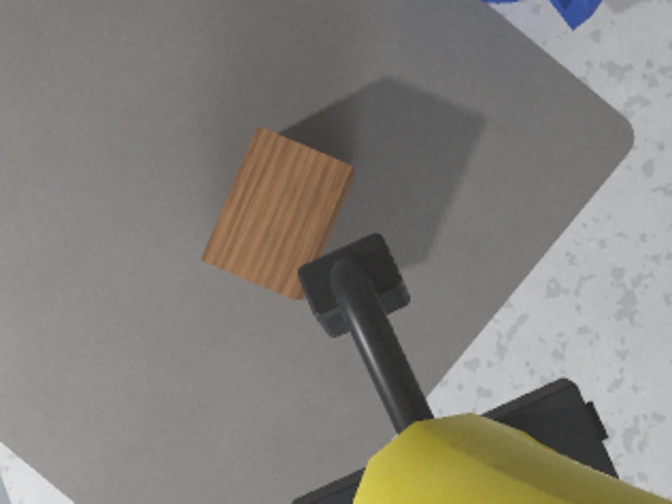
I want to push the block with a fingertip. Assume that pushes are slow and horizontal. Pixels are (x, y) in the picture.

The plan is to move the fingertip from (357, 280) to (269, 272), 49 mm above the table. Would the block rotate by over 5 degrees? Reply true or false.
true
